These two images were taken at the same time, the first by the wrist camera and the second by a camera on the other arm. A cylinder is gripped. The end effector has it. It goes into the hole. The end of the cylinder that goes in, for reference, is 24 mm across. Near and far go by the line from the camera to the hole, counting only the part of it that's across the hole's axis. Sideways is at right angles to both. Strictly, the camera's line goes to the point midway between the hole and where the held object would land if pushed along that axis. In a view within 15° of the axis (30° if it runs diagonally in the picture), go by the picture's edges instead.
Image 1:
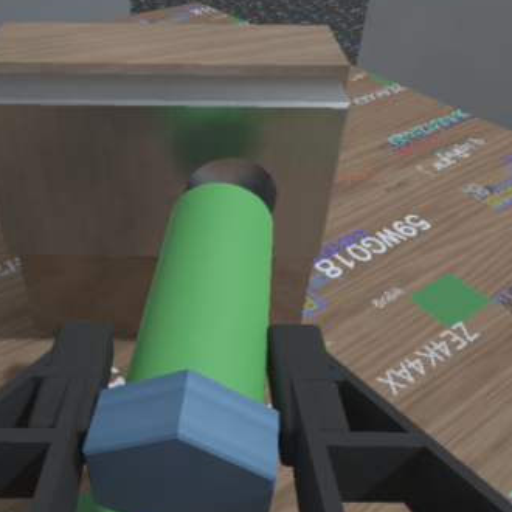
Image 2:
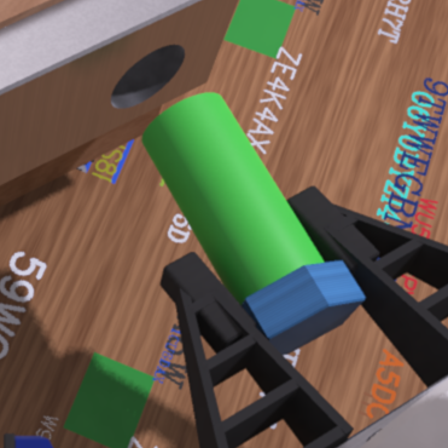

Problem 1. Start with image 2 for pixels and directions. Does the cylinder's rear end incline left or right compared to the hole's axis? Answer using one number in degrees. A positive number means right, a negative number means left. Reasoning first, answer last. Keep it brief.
Tip at (182, 121)
50 mm back along its center line: (277, 280)
If it were straight, that would be at (300, 267)
The difference has a component of 26.5 px left
At about 4.11 px/mm, that's 26.5 / 4.11 = 6.4 mm
Its rear end leans asin(6.4 / 50) = 7° that way, so its tip points right
Answer: -7
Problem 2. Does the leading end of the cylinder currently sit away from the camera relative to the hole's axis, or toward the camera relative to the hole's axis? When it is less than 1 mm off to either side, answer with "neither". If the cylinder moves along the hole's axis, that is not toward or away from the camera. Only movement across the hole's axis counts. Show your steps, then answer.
Image 2: tip at (182, 121), hole at (148, 77)
Image 1: tip at (220, 226), hole at (230, 198)
Let g be the gap along the axis, d the offset away from image 2's camera, and s the offset to the right in image 2
s ≈ -0.3 mm
In image 2 it looks 14.8 mm out along the axis: 0.91 g + 0.41 d = 14.8
In image 1 it looks 6.1 mm out along the axis: 0.56 g + 0.76 d - 0.33 s = 6.1
Solving: g = 19.0 mm, d = -6.1 mm
Answer: Toward
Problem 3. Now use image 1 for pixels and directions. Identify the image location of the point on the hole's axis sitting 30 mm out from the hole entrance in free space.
(236, 273)
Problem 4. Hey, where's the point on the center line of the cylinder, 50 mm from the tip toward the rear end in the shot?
(191, 409)
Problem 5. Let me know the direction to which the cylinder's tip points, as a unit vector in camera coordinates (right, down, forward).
[0.14, -0.65, 0.75]
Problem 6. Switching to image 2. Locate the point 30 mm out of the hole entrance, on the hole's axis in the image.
(213, 157)
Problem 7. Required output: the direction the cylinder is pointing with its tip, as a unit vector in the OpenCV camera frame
[-0.39, -0.82, 0.41]
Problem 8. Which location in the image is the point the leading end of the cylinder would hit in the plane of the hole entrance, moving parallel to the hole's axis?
(141, 71)
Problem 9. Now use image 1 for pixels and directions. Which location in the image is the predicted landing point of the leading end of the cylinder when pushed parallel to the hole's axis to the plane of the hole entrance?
(218, 183)
